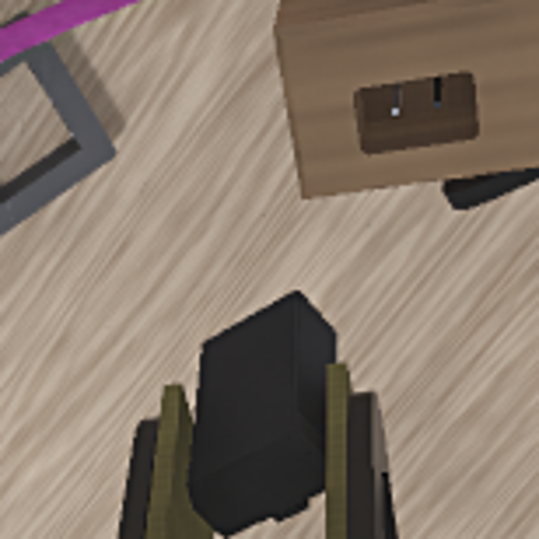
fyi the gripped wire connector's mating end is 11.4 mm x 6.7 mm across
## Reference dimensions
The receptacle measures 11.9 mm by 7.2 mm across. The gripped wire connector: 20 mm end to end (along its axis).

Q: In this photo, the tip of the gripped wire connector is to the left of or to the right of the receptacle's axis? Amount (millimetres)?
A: 11.5 mm left

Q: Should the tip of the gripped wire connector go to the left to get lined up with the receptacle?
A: No

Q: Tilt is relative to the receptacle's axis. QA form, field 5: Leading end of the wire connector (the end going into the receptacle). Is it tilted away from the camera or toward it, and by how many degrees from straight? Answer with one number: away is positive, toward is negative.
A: -8°

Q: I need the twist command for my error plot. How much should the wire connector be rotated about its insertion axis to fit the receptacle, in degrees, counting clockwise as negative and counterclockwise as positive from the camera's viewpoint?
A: -25°

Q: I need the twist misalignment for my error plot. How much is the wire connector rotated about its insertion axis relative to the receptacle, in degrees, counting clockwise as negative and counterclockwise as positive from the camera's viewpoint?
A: 25°

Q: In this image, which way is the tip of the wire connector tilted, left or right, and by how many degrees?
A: Left, 4 degrees

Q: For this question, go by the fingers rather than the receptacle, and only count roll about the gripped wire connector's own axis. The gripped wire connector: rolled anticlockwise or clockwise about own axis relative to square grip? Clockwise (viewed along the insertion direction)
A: Anticlockwise

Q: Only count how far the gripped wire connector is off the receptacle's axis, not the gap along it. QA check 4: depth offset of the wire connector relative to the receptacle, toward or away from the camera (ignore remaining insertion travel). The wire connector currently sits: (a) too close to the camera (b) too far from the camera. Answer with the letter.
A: b

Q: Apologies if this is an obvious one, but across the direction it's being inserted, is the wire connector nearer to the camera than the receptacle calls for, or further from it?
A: further

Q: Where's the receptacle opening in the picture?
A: (416, 114)

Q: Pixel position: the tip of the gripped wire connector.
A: (268, 337)

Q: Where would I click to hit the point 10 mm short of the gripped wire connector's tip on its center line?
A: (264, 408)

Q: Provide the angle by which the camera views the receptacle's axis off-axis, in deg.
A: 23

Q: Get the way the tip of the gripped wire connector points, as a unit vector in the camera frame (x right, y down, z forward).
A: [0.12, -0.72, 0.69]

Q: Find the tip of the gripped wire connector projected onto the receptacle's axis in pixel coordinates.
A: (410, 234)

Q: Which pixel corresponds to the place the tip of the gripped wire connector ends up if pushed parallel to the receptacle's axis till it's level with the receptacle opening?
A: (290, 212)
